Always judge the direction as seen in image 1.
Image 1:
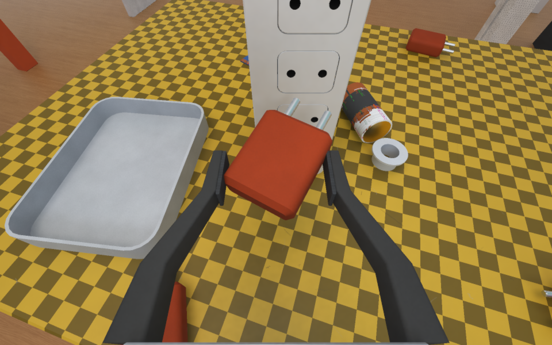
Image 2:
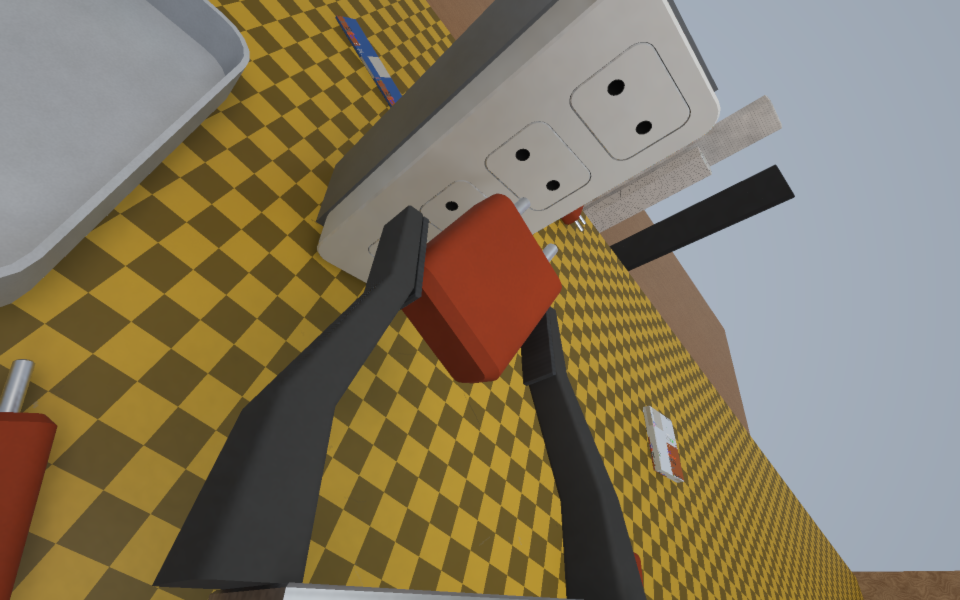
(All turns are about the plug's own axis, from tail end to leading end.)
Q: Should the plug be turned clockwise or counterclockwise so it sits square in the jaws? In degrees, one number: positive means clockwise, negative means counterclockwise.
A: 4
